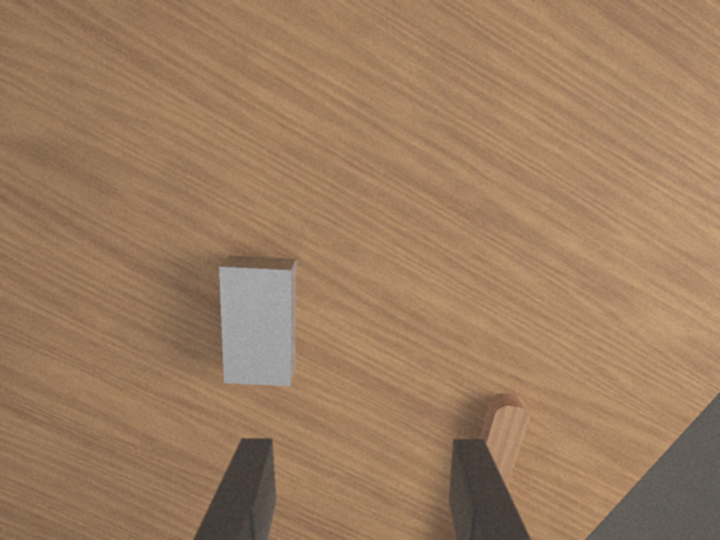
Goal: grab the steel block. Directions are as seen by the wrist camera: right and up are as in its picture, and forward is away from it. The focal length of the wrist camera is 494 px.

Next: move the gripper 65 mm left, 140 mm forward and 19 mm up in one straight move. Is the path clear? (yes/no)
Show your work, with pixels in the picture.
Path of the gripper's tip: (362, 470) to (232, 319)
Height above the table: 140 mm to 1 mm
After 138 mm, a finger hits the steel block at (279, 312).
Answer: no

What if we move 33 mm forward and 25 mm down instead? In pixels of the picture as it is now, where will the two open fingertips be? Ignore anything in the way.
(294, 510) and (429, 511)
